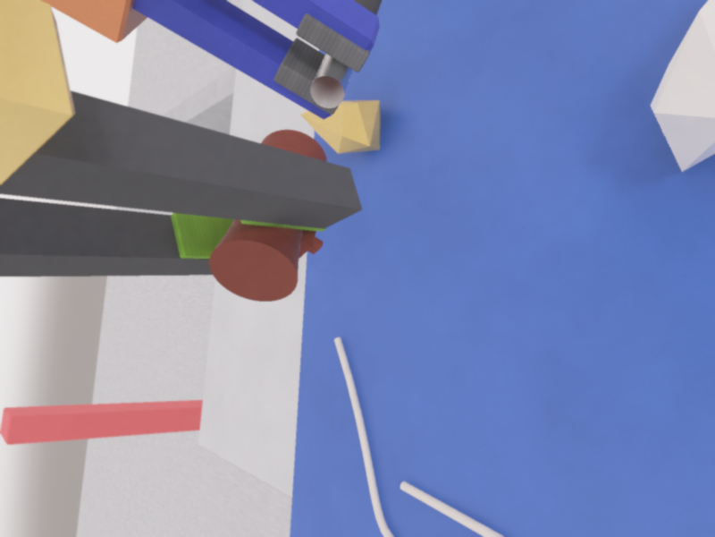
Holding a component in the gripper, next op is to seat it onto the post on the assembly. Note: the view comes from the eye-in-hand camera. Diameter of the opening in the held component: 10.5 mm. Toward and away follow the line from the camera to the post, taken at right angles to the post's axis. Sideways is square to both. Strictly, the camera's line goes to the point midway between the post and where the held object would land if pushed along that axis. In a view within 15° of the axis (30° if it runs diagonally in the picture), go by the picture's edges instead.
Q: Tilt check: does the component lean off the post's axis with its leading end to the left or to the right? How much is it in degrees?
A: Left, 2 degrees

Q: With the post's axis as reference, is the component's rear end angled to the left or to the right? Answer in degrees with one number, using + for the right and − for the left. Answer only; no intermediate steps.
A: 2

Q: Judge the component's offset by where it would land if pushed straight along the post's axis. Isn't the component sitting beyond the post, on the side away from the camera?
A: Yes

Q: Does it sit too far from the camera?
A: Yes.

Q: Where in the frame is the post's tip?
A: (327, 92)

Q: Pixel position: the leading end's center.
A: (293, 159)

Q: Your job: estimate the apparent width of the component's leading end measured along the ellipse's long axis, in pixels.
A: 71 px

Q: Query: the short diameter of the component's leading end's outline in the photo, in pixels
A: 55 px

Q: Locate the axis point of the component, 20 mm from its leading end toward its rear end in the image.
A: (276, 208)

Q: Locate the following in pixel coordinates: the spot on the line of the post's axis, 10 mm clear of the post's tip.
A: (319, 110)

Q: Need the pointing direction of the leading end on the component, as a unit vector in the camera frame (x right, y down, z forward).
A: [0.12, -0.72, 0.68]

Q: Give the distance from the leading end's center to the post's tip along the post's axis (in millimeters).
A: 23 mm

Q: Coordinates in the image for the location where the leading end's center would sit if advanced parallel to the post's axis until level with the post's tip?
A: (311, 115)
